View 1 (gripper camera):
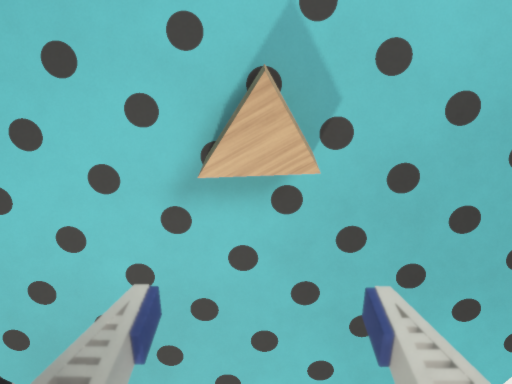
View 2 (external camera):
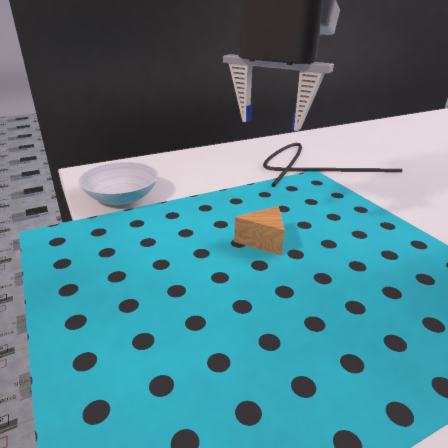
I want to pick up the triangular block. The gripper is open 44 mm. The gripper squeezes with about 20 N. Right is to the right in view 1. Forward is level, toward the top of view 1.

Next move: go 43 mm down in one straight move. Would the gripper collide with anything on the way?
No
